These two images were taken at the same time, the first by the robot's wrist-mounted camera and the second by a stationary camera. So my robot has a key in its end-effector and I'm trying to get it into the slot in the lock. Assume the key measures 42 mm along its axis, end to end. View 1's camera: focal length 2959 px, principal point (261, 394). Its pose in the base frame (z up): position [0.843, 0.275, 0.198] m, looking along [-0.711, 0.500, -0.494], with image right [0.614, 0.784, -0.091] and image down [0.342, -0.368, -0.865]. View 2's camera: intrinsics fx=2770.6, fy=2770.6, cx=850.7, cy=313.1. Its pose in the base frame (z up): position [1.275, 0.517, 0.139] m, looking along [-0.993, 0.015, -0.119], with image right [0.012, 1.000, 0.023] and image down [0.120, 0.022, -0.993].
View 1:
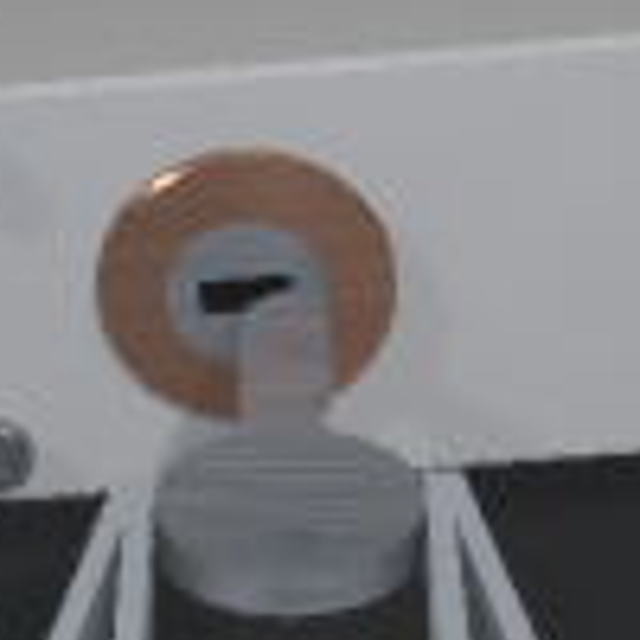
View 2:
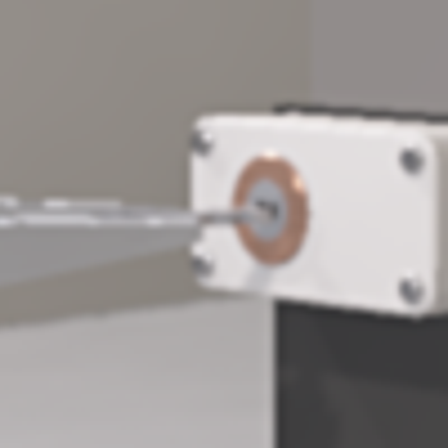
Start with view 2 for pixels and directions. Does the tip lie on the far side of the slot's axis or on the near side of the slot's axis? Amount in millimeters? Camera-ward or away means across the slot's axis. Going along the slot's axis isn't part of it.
Near side, 3 mm
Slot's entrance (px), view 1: (246, 294)
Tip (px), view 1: (286, 306)
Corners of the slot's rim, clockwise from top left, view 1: (197, 281), (291, 273), (294, 307), (201, 315)
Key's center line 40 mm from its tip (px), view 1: (290, 578)
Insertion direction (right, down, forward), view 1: [0.00, -0.50, 0.87]
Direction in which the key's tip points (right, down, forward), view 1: [0.00, -0.50, 0.87]
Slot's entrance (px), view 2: (266, 210)
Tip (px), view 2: (271, 214)
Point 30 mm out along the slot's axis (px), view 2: (156, 217)
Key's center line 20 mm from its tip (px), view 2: (198, 219)
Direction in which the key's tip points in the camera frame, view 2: [0.61, -0.08, 0.79]
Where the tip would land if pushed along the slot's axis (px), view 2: (276, 213)
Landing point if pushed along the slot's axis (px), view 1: (286, 298)
